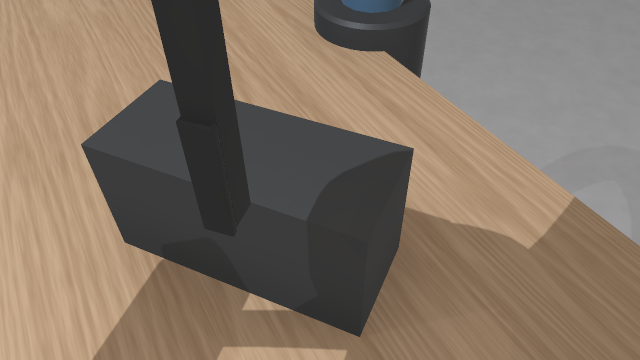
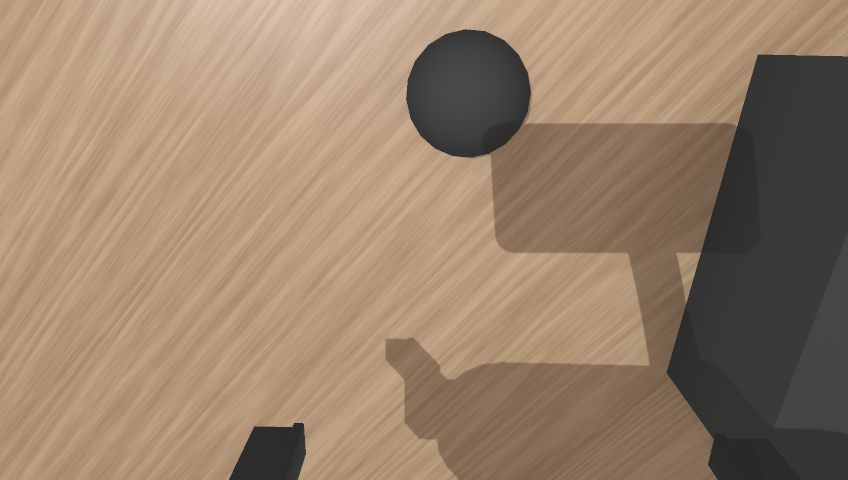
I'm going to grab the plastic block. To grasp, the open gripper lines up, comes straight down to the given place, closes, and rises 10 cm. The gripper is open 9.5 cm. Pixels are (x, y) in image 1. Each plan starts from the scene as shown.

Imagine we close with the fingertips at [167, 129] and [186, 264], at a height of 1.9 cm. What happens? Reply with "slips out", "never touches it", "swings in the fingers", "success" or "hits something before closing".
slips out

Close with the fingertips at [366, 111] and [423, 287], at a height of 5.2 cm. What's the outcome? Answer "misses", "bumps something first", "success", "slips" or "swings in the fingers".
slips

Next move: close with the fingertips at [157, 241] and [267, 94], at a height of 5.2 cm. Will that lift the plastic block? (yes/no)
yes

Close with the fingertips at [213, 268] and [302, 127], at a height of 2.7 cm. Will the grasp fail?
No

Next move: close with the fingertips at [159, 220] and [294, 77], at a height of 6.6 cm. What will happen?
The fingers miss it, and close on air.

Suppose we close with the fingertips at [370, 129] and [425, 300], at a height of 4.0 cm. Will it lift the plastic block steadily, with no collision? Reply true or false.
false

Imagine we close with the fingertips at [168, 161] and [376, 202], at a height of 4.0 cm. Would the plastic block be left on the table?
Yes

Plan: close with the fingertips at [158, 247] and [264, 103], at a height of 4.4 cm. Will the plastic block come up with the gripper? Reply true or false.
true

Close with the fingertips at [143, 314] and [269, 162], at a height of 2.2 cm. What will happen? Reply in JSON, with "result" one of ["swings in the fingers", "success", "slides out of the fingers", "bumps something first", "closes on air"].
{"result": "success"}

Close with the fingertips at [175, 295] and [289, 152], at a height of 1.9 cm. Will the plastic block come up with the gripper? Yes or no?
Yes

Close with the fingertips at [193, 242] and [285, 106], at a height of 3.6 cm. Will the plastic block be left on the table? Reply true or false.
false
